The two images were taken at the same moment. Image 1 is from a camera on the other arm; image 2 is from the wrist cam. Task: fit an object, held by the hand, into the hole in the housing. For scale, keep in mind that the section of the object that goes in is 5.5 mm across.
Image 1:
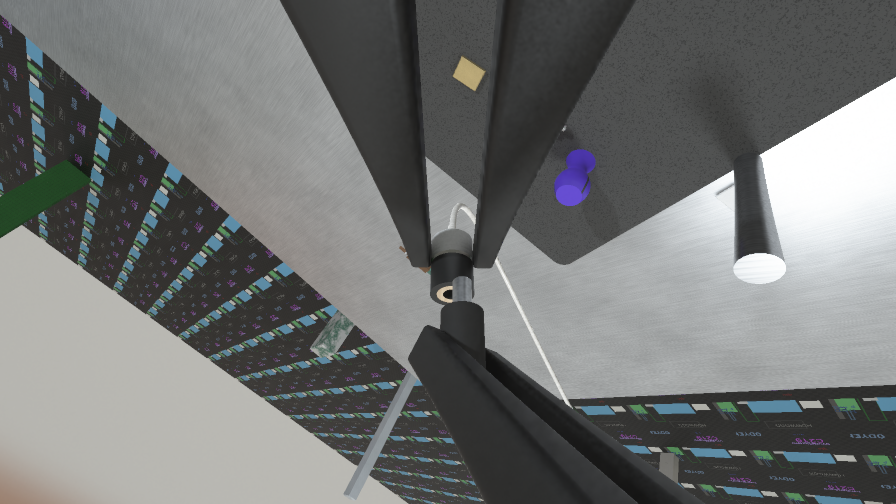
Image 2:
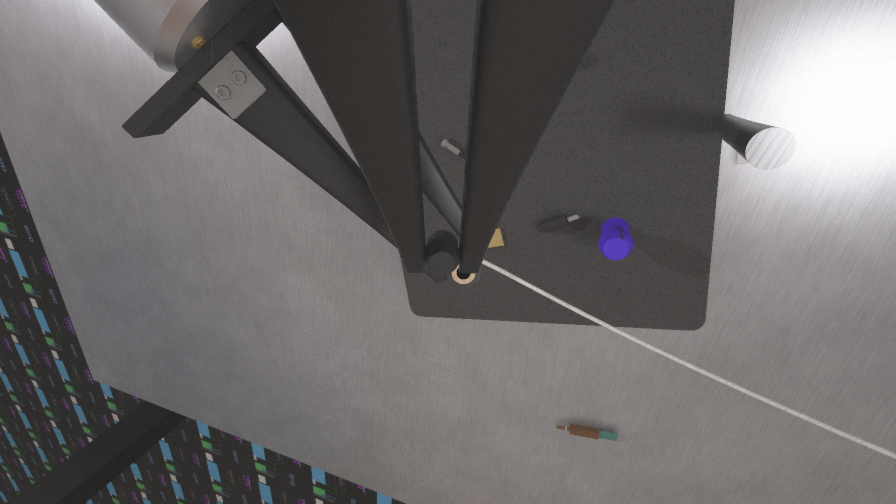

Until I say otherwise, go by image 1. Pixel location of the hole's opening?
[452, 294]
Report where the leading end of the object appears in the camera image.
[462, 279]
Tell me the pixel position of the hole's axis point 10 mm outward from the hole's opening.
[452, 320]
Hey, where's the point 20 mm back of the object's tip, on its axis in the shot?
[462, 342]
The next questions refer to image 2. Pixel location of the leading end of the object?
[442, 239]
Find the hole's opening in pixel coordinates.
[463, 272]
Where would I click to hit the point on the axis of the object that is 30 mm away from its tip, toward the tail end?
[442, 257]
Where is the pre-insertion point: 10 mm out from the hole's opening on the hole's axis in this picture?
[465, 279]
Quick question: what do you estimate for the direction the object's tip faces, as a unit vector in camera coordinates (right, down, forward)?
[0.00, -0.24, 0.97]
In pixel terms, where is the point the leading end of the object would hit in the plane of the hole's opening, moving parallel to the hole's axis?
[442, 236]
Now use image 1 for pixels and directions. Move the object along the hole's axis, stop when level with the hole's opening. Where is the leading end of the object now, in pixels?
[461, 261]
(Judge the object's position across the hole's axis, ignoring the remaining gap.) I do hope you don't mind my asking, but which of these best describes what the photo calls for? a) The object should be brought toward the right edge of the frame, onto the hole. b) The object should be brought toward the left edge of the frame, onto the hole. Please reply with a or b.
b
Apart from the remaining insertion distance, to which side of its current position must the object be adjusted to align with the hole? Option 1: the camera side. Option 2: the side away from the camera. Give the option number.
2
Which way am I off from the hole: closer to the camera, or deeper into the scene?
Closer to the camera.
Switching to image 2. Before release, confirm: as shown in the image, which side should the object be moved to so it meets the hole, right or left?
Right
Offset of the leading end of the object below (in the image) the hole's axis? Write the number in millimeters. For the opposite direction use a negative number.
-15.9
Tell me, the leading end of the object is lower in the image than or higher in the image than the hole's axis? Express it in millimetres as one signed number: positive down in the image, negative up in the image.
-15.9
